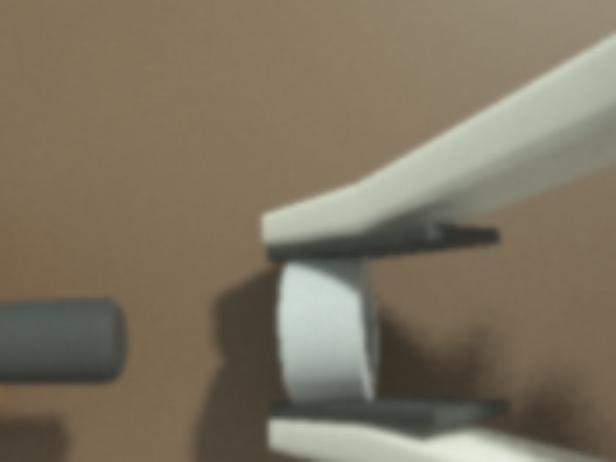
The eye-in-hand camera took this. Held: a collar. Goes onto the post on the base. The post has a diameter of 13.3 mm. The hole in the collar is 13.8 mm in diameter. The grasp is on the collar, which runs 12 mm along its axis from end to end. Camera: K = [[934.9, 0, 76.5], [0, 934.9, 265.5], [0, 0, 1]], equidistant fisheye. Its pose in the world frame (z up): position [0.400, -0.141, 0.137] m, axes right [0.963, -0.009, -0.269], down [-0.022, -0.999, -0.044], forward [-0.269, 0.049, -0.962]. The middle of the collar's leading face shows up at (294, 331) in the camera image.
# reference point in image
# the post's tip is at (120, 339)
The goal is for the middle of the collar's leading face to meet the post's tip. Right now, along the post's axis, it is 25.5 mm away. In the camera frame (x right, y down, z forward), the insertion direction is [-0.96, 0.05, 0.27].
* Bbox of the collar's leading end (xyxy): [278, 261, 307, 402]
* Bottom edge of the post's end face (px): (121, 373)
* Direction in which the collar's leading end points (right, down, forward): [-0.91, 0.06, 0.42]
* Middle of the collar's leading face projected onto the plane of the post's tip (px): (137, 337)
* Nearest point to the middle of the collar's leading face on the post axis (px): (290, 334)
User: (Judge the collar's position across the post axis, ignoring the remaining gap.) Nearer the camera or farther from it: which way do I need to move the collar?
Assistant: Nearer the camera.
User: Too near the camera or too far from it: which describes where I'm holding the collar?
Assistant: Too far from it.
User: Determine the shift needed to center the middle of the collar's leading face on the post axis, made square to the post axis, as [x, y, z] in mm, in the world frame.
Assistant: [0.0, 0.0, 12.5]
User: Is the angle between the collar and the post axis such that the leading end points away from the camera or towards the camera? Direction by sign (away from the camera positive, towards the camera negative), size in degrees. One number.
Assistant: 9
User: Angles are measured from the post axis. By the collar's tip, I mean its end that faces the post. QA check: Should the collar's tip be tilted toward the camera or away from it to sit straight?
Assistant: The tip should be tilted 9° toward the camera.
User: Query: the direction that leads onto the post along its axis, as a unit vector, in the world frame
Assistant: [-1.00, -0.03, 0.00]
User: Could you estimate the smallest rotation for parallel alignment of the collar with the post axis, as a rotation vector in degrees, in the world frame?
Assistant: [0, 9, 0]
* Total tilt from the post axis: 9°
